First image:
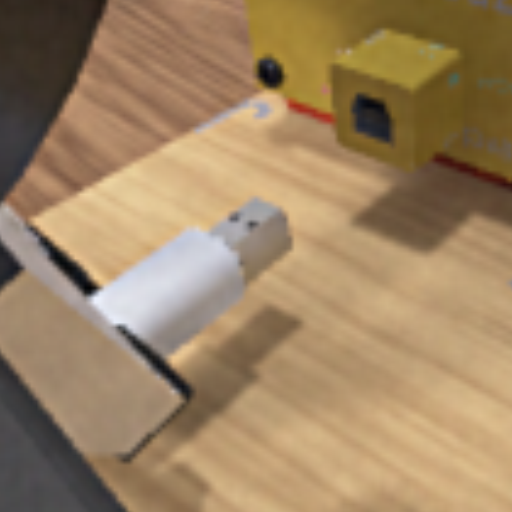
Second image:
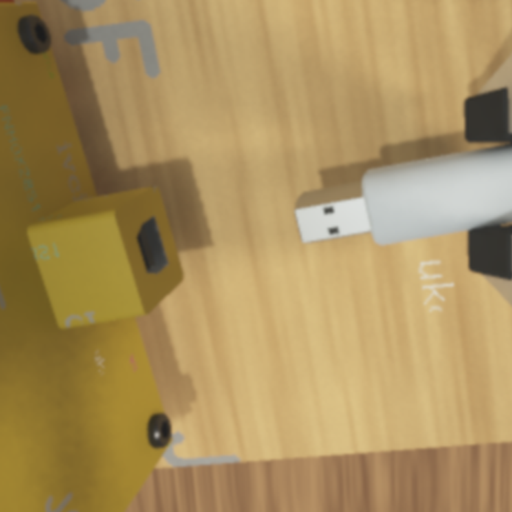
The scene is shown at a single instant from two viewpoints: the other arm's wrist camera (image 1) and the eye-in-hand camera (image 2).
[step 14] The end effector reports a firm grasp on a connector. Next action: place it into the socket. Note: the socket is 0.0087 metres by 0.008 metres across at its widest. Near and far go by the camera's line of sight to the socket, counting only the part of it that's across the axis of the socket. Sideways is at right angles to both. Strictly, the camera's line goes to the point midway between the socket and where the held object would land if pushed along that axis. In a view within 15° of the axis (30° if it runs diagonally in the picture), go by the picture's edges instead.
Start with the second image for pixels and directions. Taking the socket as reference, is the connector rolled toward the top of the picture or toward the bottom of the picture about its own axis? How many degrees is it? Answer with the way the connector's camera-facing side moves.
0°

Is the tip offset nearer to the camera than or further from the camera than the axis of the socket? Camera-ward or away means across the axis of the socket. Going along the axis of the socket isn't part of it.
Further

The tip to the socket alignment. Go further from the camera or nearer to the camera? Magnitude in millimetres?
Nearer, 7.1 mm

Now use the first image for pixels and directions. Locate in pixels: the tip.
(272, 220)

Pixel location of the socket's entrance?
(372, 118)

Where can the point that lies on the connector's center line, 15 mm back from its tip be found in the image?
(200, 274)

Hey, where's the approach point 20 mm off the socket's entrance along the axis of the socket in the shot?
(290, 176)

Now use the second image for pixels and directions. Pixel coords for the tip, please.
(302, 220)

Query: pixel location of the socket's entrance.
(151, 247)

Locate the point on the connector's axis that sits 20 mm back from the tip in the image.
(418, 199)

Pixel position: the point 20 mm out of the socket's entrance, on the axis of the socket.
(269, 226)

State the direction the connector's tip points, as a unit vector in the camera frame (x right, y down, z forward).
[-0.98, 0.18, 0.11]

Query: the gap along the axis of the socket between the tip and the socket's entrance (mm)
23.4 mm

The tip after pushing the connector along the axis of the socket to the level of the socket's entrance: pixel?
(171, 243)

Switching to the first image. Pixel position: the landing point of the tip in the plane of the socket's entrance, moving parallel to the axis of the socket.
(366, 149)
